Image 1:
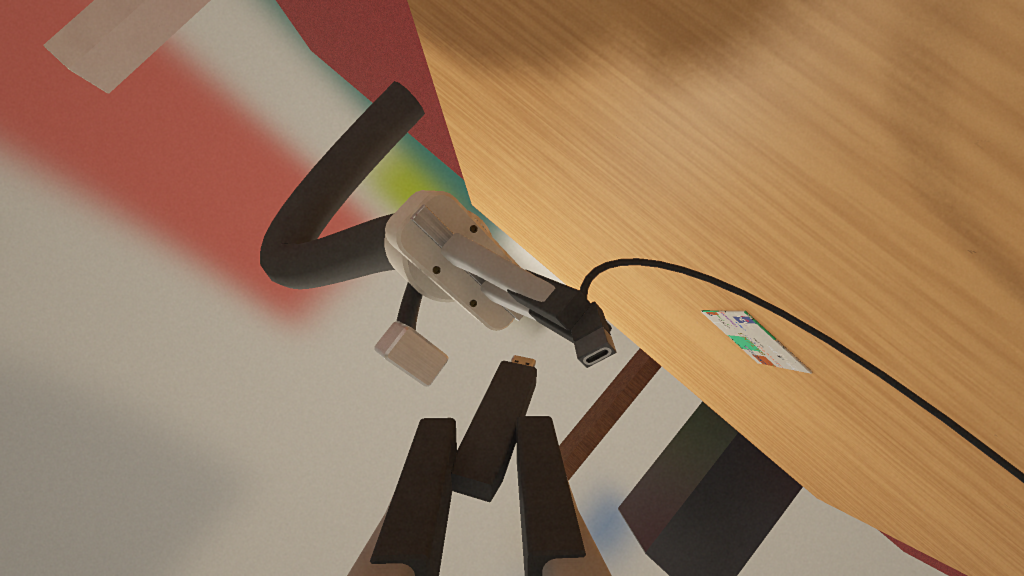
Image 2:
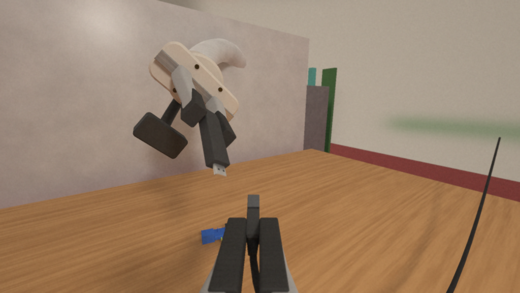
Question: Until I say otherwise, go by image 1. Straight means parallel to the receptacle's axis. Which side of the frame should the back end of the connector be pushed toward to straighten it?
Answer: Right
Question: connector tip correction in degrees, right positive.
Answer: -16.3
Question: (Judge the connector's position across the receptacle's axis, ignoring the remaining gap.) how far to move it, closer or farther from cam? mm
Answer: farther, 7.0 mm
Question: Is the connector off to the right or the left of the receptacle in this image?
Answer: The left
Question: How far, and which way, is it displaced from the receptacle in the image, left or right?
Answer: 24.6 mm left
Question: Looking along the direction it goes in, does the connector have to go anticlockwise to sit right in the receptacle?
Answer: Yes
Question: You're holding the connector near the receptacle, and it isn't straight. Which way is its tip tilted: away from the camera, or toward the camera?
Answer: away
